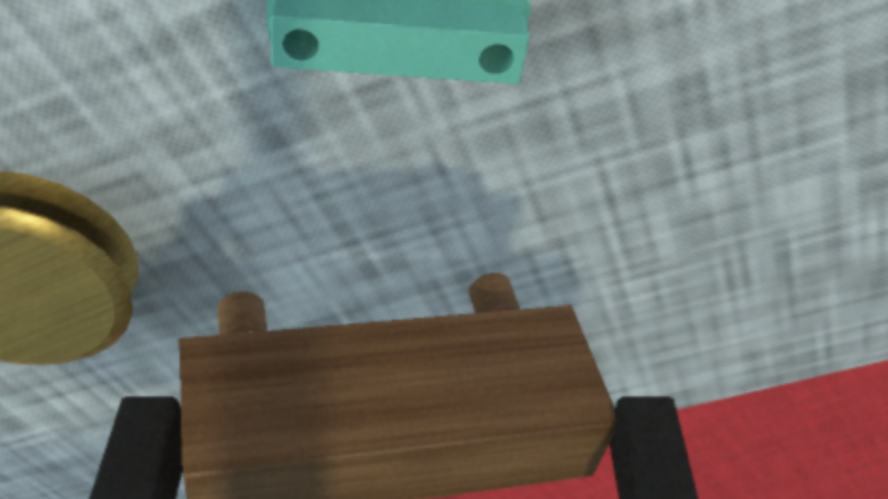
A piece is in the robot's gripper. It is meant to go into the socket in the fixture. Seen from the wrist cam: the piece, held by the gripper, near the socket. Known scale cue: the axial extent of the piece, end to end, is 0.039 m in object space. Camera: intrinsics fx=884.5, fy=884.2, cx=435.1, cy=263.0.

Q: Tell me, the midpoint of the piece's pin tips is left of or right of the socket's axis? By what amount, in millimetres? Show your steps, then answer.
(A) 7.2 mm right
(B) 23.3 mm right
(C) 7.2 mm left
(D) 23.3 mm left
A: Leading end at (369, 294), socket at (399, 52)
Gap along the axis ≈ 73.9 mm
Pushed straight in, it lands at (370, 72)
Its miss has a component of 29.2 px left
Scale that way ≈ 4.07 px/mm
Offset = 29.2 / 4.07 = 7.2 mm
Final answer: C

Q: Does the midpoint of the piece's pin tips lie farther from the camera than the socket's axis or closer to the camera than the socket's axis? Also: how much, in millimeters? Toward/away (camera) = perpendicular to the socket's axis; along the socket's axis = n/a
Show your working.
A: Leading end at (369, 294), socket at (399, 52)
Gap along the axis ≈ 73.9 mm
Pushed straight in, it lands at (370, 72)
Its miss has a component of 20.3 px farther from the camera
Scale that way ≈ 3.48 px/mm
Offset = 20.3 / 3.48 = 5.8 mm
Final answer: farther, 5.8 mm

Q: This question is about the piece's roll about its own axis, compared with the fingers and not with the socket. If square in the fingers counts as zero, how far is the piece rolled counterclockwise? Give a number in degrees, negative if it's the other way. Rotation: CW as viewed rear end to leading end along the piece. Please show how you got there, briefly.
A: Across its leading end, its midline runs from (217, 306) to (508, 284)
Square in the fingers, that would run from (220, 319) to (510, 271)
So it's rolled about 8° clockwise
Final answer: -8

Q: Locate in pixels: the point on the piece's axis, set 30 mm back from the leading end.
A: (398, 427)

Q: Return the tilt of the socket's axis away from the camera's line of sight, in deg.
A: 33°

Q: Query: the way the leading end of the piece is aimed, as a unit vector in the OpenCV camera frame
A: [-0.22, -0.72, 0.66]

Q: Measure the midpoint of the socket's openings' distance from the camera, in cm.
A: 22.2 cm

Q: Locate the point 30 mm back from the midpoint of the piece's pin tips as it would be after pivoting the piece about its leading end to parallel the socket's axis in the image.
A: (367, 428)
